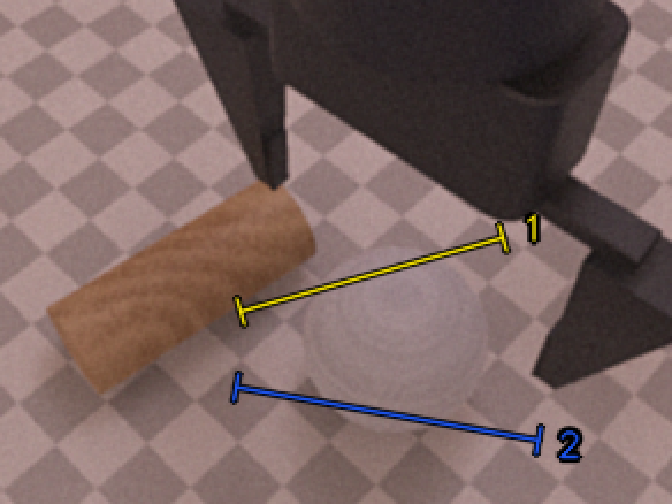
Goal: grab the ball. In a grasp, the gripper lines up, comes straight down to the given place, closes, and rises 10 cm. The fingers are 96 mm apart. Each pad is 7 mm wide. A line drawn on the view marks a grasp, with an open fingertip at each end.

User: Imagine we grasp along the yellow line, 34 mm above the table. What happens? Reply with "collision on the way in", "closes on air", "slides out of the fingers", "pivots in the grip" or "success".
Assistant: slides out of the fingers
